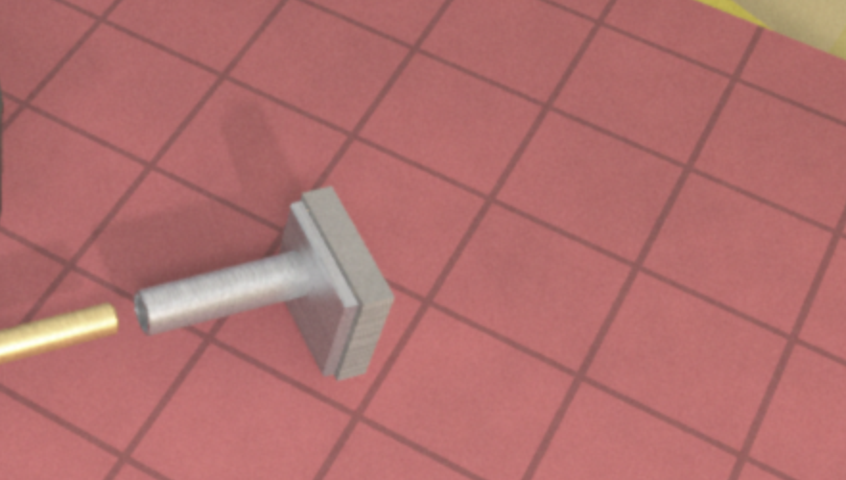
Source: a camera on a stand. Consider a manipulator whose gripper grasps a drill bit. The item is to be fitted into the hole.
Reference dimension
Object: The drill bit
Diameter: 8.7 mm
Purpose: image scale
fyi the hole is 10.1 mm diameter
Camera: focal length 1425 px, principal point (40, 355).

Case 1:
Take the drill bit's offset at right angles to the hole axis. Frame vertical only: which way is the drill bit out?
Toward the top
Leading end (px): (114, 317)
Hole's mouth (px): (141, 313)
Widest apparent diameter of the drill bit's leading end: 26 px
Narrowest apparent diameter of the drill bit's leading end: 6 px
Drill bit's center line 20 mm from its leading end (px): (42, 336)
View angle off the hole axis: 74.8°
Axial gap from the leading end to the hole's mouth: 7.7 mm
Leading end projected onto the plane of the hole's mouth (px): (141, 310)
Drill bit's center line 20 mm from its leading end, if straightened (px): (42, 335)
